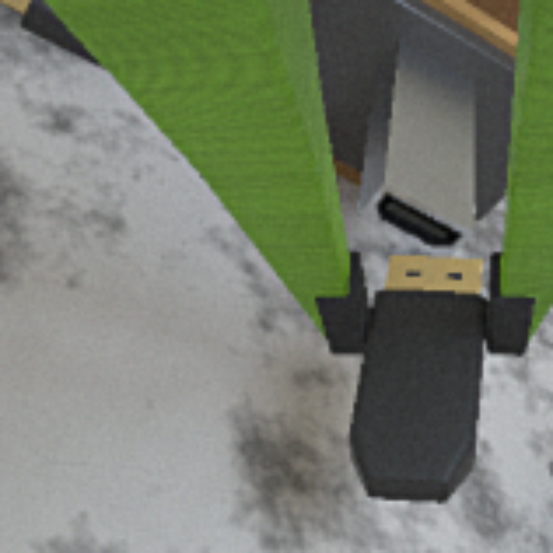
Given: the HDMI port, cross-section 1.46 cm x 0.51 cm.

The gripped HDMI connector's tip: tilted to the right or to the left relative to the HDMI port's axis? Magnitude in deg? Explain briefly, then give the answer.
Tip at (436, 266)
30 mm back along its center line: (416, 416)
If it were straight, that would be at (431, 412)
The difference has a component of 15.2 px to the left
At about 7.36 px/mm, that's 15.2 / 7.36 = 2.1 mm
Its back end leans asin(2.1 / 30) = 4° that way, so its tip points to the right
So: 4° right
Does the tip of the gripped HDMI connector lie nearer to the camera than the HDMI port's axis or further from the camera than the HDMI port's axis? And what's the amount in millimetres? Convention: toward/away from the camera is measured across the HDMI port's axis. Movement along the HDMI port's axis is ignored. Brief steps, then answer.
Tip at (436, 266), HDMI port at (416, 223)
Gap along the axis ≈ 9.3 mm
Pushed straight in, it lands at (438, 228)
Its miss has a component of 4.1 px further from the camera
Scale that way ≈ 4.8 px/mm
Offset = 4.1 / 4.8 = 0.9 mm
So: 0.9 mm further
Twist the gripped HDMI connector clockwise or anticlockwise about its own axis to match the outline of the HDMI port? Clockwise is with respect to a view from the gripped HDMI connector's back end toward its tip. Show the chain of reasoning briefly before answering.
Across its tip, its midline runs from (391, 264) to (482, 268)
Matched to the HDMI port, that would run from (398, 245) to (473, 287)
So it's rolled about 36° anticlockwise
So: clockwise
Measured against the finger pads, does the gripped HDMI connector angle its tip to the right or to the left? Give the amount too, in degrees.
4° right
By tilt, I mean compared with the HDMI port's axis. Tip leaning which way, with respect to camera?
Toward the camera.
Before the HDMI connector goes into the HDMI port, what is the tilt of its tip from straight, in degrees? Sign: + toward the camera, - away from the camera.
+2°
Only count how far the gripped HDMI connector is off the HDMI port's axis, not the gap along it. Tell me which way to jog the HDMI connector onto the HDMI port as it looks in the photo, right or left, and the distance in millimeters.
Left, 3.5 millimeters
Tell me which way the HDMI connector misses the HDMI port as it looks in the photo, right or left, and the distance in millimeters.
Right, 3.5 millimeters
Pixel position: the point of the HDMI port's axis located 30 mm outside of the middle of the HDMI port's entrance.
(409, 358)
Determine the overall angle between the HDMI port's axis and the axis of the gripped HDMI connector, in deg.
4
